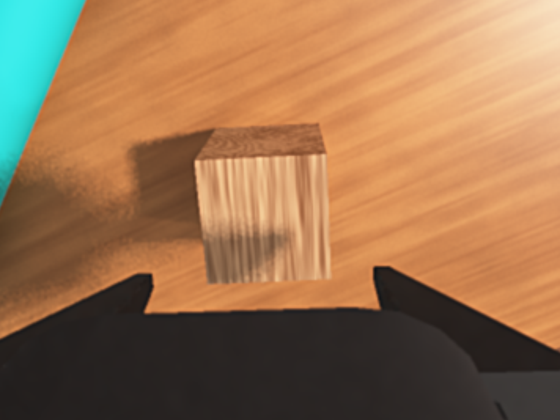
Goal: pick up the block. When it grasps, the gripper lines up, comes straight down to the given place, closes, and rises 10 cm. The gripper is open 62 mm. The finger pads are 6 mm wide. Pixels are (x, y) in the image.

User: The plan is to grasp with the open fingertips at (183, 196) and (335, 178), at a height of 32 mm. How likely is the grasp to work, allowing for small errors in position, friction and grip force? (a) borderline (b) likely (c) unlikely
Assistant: b
